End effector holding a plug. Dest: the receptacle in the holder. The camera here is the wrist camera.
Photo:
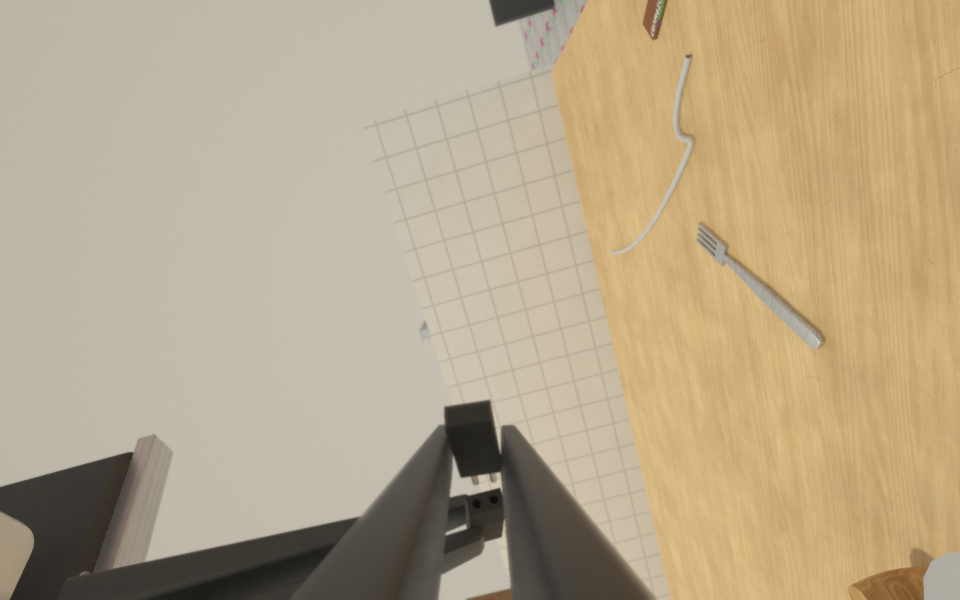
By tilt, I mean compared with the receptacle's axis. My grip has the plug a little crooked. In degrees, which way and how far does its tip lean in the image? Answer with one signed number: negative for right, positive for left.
-8°
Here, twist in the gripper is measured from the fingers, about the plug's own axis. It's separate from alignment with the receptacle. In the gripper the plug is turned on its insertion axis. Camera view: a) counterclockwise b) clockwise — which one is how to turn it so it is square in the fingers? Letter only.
b
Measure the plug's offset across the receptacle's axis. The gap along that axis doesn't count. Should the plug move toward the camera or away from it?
toward
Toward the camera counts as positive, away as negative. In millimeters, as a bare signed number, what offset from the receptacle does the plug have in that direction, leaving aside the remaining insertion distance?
-2.1
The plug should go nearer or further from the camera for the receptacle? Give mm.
Nearer, 2.1 mm.
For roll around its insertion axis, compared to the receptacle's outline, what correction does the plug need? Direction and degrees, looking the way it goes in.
Counterclockwise 9°
